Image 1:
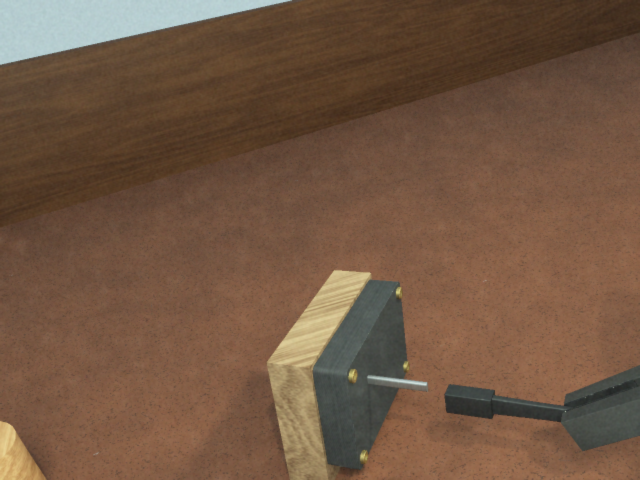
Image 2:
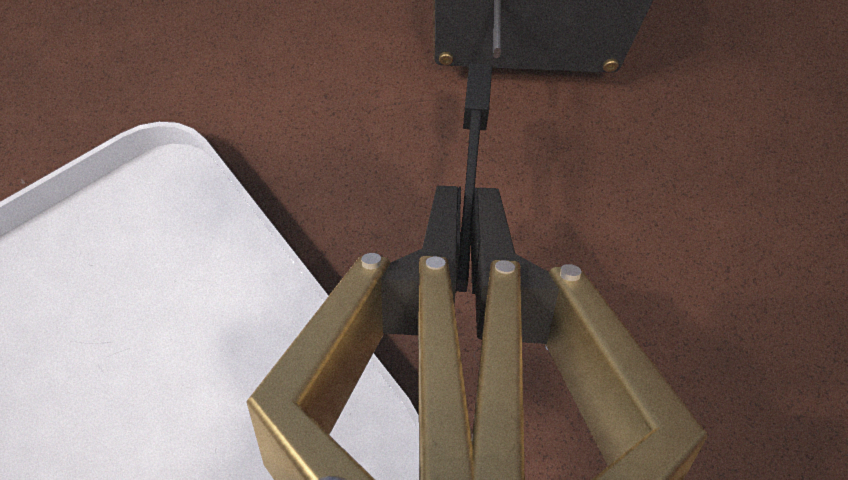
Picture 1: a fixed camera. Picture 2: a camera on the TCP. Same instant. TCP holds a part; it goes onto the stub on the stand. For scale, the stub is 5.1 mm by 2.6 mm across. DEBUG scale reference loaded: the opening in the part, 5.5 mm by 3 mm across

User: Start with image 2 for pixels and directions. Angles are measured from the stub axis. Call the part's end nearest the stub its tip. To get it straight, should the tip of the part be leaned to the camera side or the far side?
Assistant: Lean it 2.2° to the camera side.
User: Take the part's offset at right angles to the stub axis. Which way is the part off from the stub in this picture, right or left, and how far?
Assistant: Left, 6.5 mm
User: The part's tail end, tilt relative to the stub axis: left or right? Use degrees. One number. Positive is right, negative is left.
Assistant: -2.4
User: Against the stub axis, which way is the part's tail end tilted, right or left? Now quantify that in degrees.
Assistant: 2.4 degrees left
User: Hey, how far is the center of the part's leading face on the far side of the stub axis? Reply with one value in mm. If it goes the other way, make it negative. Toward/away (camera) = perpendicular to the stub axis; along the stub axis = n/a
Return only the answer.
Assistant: -0.8
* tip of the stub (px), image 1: [427, 387]
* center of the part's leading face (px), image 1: [447, 398]
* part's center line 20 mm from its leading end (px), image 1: [489, 404]
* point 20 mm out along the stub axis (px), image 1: [468, 392]
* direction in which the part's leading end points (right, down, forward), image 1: [-0.90, -0.05, 0.44]
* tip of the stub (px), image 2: [497, 52]
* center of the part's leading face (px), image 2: [479, 74]
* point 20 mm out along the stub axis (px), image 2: [496, 93]
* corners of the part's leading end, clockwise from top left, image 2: [469, 62], [492, 64], [489, 86], [467, 84]
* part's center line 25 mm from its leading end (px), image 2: [475, 126]
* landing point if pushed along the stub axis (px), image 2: [480, 51]
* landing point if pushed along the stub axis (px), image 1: [423, 395]
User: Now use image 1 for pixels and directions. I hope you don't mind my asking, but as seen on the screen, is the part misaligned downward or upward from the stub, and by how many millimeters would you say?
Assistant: Downward, 4.0 mm
